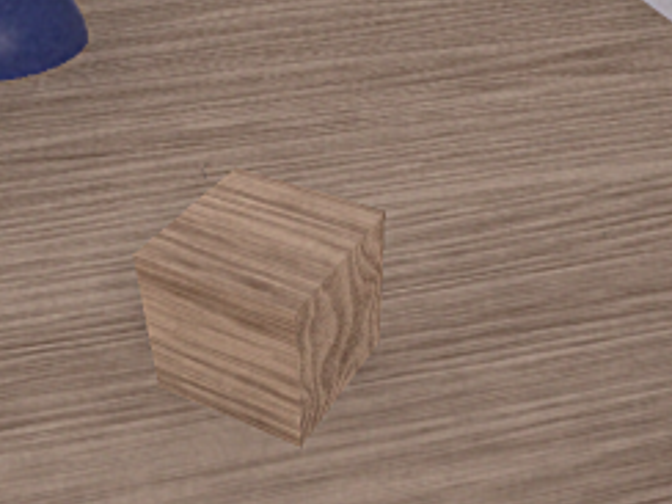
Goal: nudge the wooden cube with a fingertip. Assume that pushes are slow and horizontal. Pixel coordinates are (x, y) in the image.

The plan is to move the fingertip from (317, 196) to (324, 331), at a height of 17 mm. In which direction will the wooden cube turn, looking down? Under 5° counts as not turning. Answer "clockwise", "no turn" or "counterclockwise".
clockwise
